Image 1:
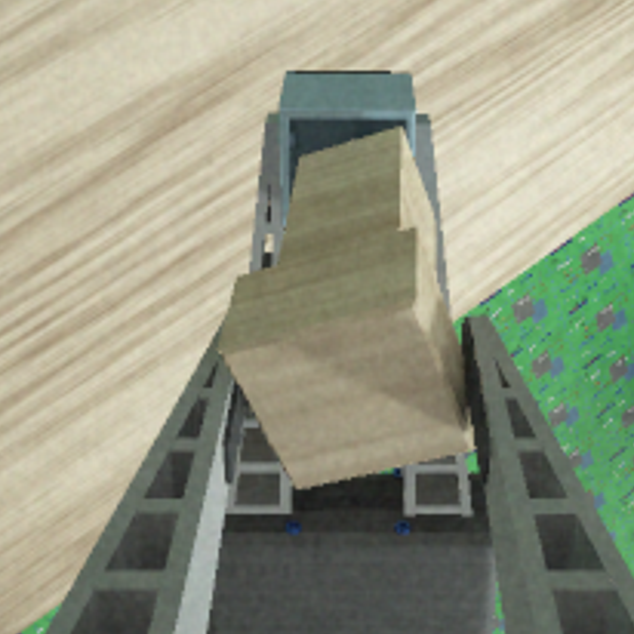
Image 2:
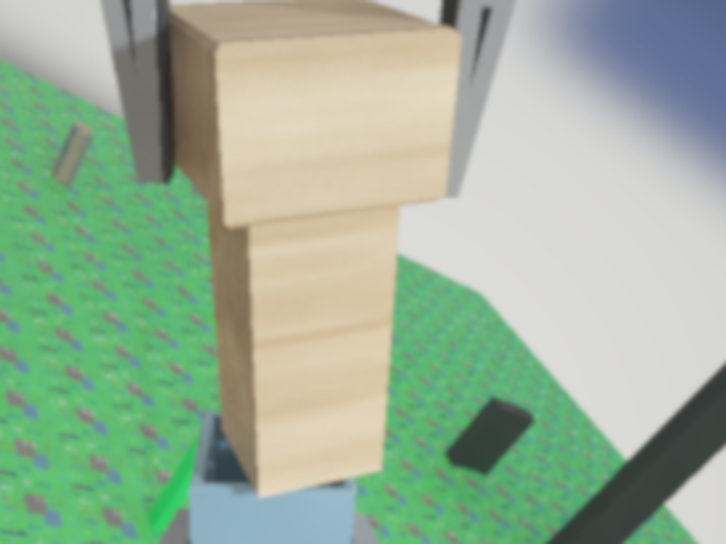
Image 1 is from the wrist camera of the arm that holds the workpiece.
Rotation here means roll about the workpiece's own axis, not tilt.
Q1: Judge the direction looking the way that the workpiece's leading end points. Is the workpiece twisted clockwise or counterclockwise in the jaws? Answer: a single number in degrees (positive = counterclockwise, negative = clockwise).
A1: +20
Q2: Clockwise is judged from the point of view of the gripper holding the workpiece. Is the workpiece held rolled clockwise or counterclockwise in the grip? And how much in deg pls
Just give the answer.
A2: 20 deg counterclockwise
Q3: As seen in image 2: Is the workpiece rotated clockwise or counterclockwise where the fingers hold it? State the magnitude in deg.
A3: 20 deg counterclockwise
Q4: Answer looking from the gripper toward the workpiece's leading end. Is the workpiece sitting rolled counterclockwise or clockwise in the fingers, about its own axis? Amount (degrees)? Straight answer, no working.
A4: 20 deg counterclockwise
